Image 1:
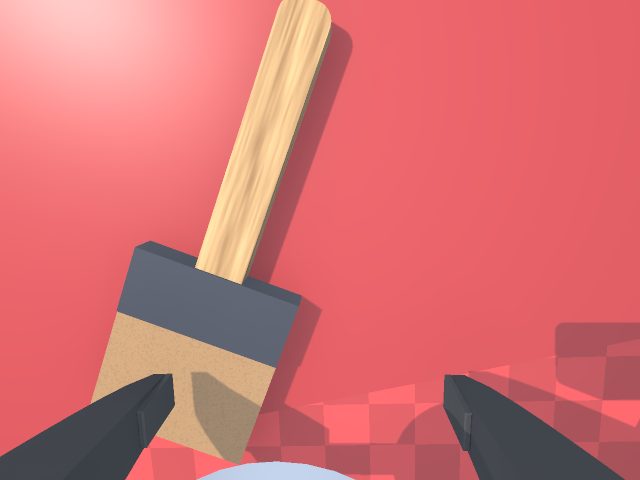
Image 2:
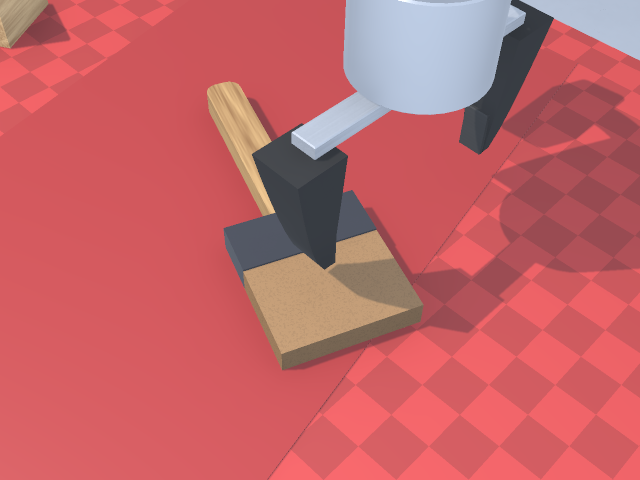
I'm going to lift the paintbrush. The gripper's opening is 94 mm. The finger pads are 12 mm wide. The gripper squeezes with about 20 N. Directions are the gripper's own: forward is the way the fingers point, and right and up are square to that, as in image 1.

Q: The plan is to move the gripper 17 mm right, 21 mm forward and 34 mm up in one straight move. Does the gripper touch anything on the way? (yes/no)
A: yes
